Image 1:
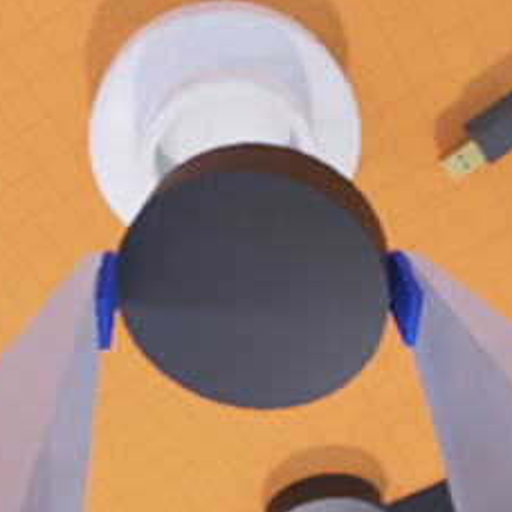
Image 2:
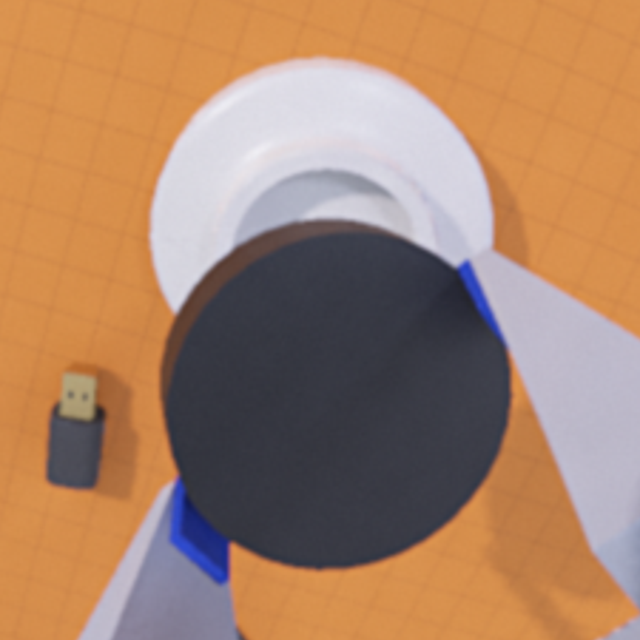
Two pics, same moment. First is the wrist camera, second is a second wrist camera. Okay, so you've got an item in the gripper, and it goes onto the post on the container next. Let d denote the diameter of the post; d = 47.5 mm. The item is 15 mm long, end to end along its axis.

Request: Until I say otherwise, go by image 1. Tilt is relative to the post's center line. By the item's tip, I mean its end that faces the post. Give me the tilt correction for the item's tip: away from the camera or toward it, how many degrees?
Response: Toward the camera, 3°
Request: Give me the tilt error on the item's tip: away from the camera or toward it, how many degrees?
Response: Away from the camera, 3°
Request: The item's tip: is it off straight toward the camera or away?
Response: Away, by 3°.
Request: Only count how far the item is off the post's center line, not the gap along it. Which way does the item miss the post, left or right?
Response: right
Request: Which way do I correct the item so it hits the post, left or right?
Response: left
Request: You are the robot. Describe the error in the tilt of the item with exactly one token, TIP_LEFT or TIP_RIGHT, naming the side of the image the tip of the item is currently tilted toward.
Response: TIP_RIGHT
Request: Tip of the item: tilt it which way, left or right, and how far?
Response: 13° to the left
